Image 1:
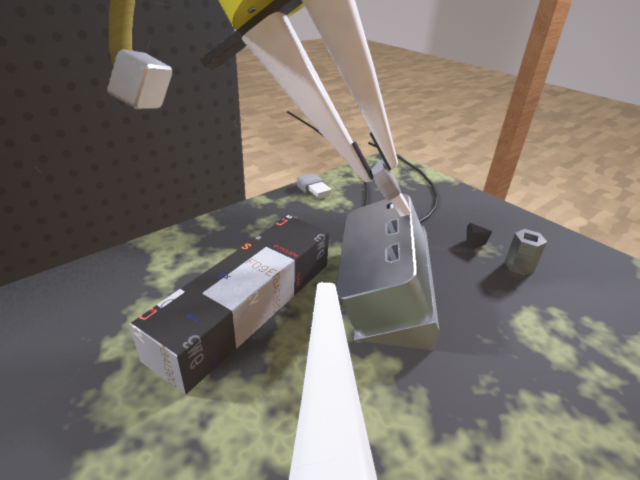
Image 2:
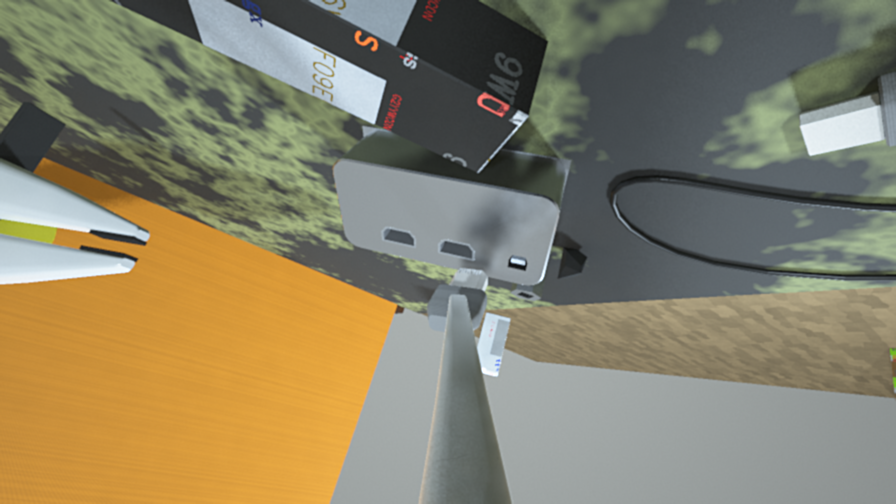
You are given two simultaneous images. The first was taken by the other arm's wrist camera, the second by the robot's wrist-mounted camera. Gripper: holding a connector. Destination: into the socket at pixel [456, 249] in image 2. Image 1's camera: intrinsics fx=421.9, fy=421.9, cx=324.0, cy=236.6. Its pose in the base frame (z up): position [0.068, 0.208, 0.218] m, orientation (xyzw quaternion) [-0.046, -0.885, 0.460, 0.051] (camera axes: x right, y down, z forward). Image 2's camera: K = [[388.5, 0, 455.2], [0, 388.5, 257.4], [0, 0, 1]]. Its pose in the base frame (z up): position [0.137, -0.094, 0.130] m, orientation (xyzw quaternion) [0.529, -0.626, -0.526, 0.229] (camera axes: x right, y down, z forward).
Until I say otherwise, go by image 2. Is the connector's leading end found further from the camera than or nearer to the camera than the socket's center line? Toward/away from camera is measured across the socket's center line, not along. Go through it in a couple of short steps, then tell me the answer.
Image 2: leading end at (471, 275), socket at (456, 249)
Image 1: leading end at (404, 210), socket at (392, 227)
Let g be the gap along the axis, d the offset away from image 2's camera, and s the offset to the right in image 2
s ≈ 11.5 mm
In image 2 it looks 8.1 mm out along the axis: 0.67 g + 0.74 d - 0.03 s = 8.1
In image 1 it looks 7.2 mm out along the axis: 0.86 g - 0.23 d + 0.46 s = 7.2
Solving: g = 4.2 mm, d = 7.6 mm
Answer: Further
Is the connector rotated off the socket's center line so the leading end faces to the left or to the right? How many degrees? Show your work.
Leading end at (471, 275)
10 mm back along its center line: (466, 287)
If it were straight, that would be at (466, 289)
The difference has a component of 1.0 px to the left
At about 2.2 px/mm, that's 1.0 / 2.2 = 0.5 mm
Its back end leans asin(0.5 / 10) = 3° that way, so its leading end points to the right
Answer: Right, 3°
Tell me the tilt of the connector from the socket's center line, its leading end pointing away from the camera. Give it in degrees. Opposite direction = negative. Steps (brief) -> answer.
If it were straight, the connector would be seen about 45° from end-on
It's seen about 36° from end-on
Its back end leans 45 - 36 = 9° nearer to the camera, so its leading end points further from the camera
Answer: 9
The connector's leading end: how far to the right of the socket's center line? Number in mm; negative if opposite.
11.5
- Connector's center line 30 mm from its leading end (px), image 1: (382, 175)
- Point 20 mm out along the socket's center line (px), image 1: (381, 202)
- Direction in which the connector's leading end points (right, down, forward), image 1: [0.55, 0.72, 0.42]
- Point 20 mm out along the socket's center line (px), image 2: (443, 277)
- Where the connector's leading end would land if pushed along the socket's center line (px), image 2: (473, 269)
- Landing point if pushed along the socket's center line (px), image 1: (406, 215)
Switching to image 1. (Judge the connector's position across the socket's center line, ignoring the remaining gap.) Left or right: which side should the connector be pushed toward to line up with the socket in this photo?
left
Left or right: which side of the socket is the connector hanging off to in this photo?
right
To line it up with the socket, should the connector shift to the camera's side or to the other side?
the camera's side
